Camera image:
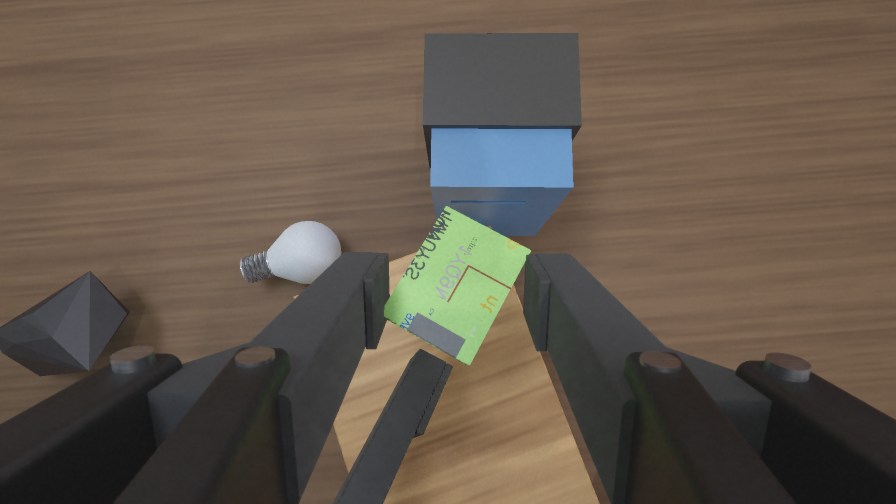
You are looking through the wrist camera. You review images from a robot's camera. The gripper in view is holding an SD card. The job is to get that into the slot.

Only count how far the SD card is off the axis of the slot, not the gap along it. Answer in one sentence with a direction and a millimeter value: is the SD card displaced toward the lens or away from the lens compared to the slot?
It is displaced 35.6 mm toward the lens.

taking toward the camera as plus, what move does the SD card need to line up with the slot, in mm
-35.6 mm

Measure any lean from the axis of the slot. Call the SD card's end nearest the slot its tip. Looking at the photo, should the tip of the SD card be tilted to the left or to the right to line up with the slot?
To the left.

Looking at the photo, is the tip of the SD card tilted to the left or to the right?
To the right.

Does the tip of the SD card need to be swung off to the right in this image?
No.

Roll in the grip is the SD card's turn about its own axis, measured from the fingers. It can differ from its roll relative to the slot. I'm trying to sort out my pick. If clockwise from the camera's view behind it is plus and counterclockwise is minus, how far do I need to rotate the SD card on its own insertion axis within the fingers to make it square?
-3°

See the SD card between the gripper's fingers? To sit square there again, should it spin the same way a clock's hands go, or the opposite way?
It should spin the opposite way to a clock's hands, by 3°.

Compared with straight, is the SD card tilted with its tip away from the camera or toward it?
It's tilted with its tip away from the camera.
